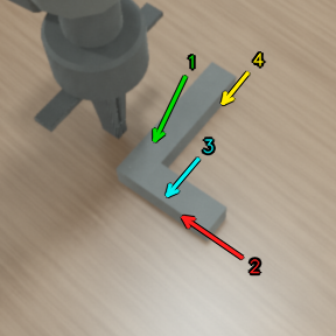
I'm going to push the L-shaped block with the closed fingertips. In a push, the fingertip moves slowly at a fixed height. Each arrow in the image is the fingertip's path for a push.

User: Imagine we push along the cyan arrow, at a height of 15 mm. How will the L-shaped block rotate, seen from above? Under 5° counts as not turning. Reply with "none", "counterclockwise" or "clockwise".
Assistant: clockwise
